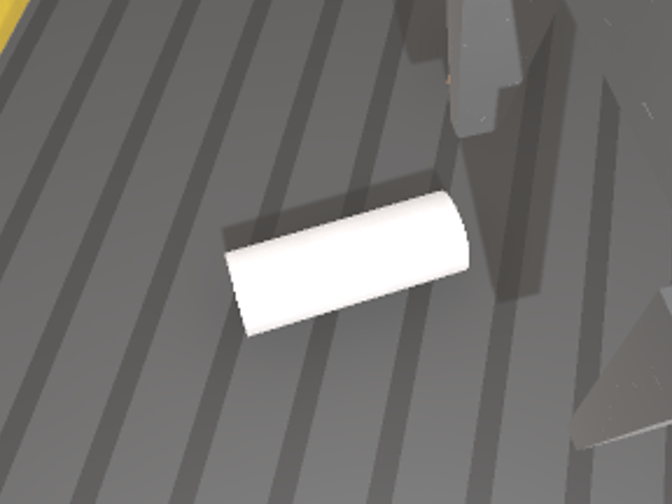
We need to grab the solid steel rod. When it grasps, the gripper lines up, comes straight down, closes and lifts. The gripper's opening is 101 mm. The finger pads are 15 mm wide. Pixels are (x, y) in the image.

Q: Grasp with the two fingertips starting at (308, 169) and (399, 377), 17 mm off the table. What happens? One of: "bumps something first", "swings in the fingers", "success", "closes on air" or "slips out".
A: success
